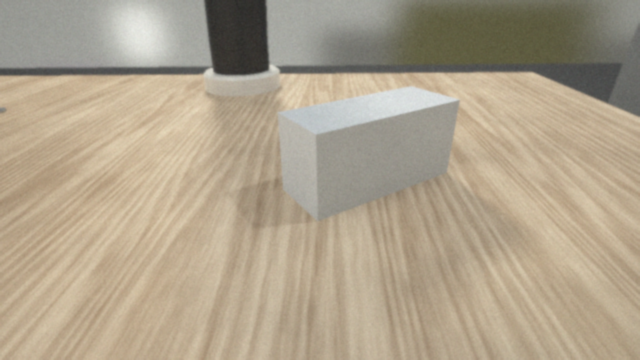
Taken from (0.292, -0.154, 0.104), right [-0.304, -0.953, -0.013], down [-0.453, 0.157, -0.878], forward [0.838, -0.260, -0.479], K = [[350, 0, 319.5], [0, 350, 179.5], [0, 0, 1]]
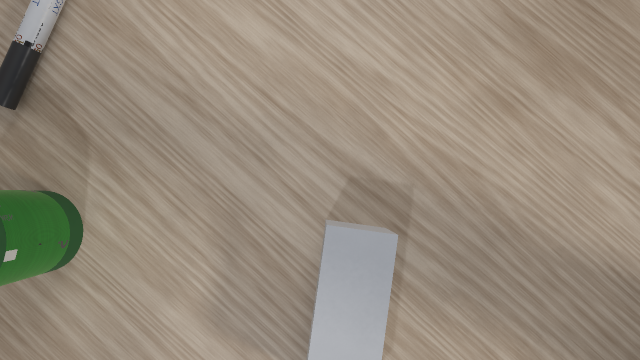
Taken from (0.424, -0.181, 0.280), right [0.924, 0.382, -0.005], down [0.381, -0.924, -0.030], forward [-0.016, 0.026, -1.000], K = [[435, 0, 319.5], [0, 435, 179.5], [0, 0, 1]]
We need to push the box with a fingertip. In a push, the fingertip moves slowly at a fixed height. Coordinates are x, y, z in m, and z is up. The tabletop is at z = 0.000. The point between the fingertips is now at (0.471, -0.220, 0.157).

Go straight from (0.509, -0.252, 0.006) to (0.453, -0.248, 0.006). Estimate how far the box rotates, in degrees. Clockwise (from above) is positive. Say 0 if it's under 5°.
38
